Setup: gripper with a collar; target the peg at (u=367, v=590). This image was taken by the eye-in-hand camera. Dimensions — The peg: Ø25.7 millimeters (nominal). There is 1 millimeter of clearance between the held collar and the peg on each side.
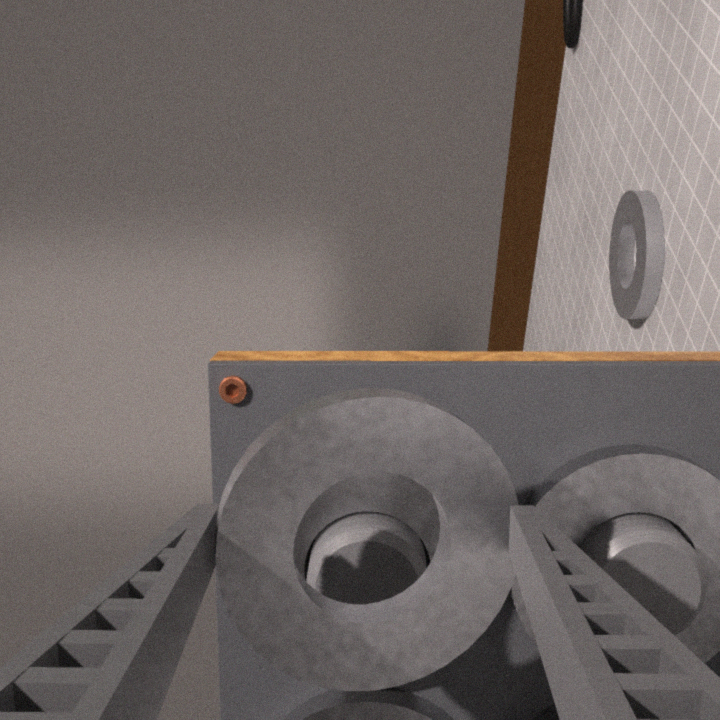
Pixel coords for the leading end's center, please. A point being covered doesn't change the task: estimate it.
[365, 532]

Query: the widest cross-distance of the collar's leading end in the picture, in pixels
298

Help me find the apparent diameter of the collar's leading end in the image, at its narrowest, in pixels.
273

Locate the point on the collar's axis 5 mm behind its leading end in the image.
[370, 543]

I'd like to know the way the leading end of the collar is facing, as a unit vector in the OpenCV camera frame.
[-0.18, -0.19, 0.97]

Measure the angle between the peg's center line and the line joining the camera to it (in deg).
25

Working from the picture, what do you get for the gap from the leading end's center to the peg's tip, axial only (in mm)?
20

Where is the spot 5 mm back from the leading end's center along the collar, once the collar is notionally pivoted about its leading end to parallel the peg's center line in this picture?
[365, 543]

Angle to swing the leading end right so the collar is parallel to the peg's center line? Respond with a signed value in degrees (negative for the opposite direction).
11

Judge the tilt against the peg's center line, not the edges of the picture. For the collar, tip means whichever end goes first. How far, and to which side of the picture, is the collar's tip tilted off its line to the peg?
11° to the left

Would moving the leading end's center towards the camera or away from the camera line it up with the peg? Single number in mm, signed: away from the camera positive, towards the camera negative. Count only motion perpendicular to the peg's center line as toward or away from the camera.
21
